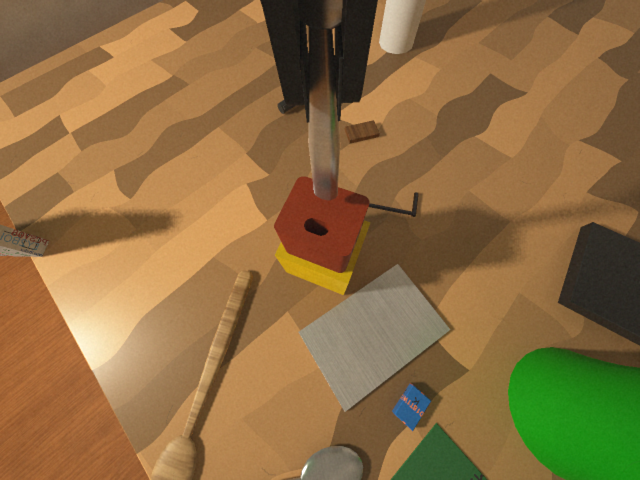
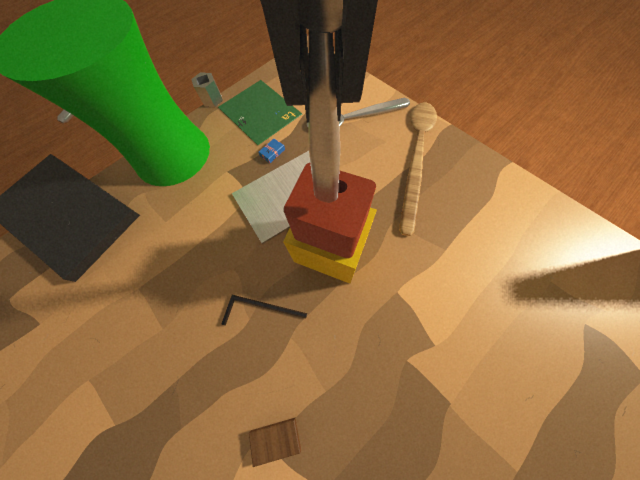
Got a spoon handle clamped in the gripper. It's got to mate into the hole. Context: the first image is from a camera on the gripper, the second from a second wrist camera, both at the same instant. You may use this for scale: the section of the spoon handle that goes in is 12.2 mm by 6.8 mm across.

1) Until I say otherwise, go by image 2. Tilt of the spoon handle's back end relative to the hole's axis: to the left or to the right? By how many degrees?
1° right
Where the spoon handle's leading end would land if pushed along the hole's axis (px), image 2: [326, 206]
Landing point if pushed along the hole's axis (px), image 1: [326, 204]
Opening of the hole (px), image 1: [316, 226]
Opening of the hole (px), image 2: [335, 185]
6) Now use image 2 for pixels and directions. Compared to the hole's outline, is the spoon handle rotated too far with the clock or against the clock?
against
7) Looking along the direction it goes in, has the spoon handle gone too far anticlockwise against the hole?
Yes
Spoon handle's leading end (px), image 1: [325, 196]
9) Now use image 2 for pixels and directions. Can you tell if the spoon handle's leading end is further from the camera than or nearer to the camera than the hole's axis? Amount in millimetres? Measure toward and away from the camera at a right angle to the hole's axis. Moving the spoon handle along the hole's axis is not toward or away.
13.4 mm nearer
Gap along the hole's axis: 8.1 mm
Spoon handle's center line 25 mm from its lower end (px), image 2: [325, 168]
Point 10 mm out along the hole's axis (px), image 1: [315, 218]
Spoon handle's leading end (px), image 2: [326, 198]
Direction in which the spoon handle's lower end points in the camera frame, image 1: [0.04, 0.36, 0.93]
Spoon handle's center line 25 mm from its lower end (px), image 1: [324, 165]
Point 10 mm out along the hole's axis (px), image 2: [335, 174]
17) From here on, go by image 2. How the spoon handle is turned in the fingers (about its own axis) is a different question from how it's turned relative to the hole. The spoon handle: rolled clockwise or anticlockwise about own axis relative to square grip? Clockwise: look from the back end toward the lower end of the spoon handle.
Clockwise
